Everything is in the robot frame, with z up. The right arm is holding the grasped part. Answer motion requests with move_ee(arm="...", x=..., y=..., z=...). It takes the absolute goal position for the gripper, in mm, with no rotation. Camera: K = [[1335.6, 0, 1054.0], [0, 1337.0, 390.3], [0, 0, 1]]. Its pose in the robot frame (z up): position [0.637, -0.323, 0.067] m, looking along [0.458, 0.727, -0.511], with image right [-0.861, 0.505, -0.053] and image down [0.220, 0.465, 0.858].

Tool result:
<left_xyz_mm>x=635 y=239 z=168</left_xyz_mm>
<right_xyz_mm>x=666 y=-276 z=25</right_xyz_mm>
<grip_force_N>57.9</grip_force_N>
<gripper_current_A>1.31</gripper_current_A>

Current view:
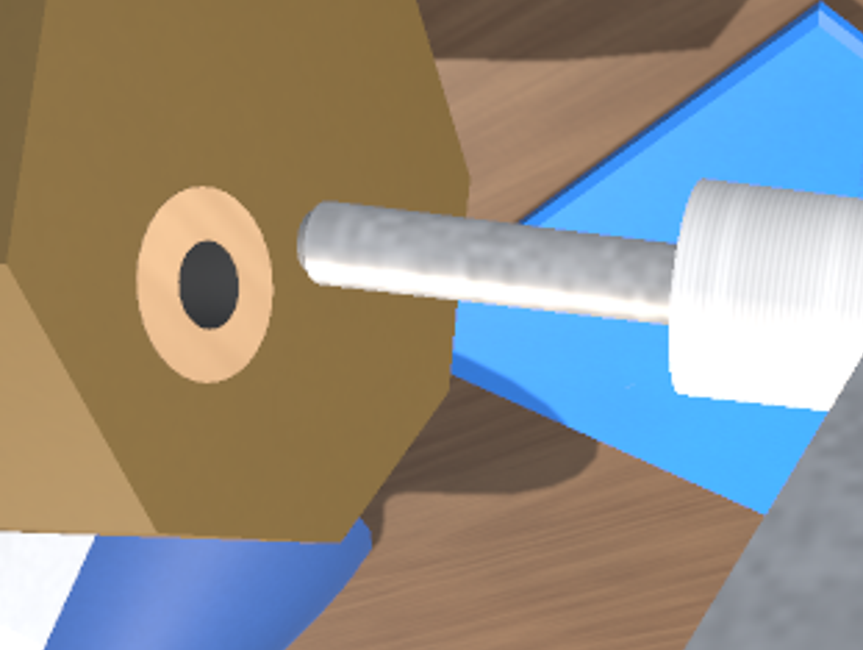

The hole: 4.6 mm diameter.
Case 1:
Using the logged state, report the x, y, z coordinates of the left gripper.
x=635 y=239 z=168

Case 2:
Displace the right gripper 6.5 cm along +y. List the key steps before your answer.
Now at x=666 y=-276 z=25
Move by x=0 y=65 z=0
x: 666 + 0 = 666
y: -276 + 65 = -211
z: 25 + 0 = 25
Final answer: move_ee(arm="right", x=666, y=-211, z=25)

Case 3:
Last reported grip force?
57.9 N
